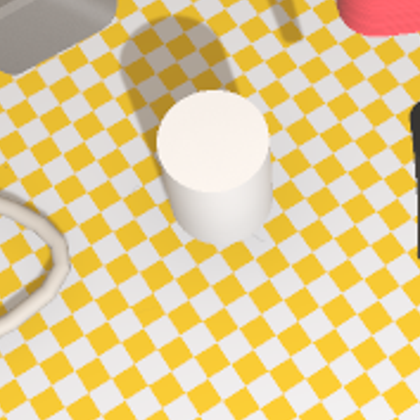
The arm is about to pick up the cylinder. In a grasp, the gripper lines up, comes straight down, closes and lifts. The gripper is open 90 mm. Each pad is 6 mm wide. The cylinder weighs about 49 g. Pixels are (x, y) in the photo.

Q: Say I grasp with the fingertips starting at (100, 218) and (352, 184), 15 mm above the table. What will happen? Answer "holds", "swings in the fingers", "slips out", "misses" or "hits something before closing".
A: holds
